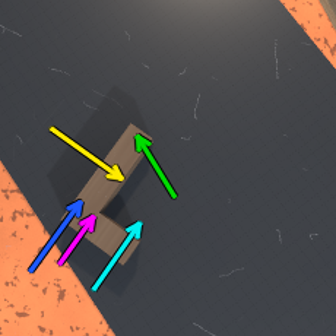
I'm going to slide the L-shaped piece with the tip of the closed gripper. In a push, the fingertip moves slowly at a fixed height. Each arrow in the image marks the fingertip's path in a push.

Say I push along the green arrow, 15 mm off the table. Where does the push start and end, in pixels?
From (174, 196) to (137, 137)

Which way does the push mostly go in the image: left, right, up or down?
up

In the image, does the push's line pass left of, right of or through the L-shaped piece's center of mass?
Right of it

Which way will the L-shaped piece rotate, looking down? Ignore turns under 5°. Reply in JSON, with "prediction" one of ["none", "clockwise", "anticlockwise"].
{"prediction": "anticlockwise"}
